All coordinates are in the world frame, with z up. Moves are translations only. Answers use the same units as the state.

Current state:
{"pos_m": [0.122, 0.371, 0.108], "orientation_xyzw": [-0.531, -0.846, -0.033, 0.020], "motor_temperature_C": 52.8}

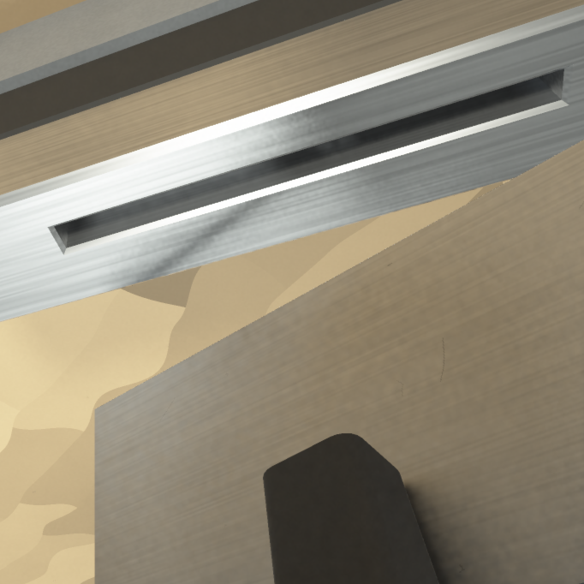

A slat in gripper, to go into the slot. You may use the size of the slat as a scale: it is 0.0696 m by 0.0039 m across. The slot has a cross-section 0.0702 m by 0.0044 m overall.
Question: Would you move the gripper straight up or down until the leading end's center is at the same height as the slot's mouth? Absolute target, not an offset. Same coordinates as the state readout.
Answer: [0.122, 0.371, 0.087]
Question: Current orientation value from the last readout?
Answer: [-0.531, -0.846, -0.033, 0.020]
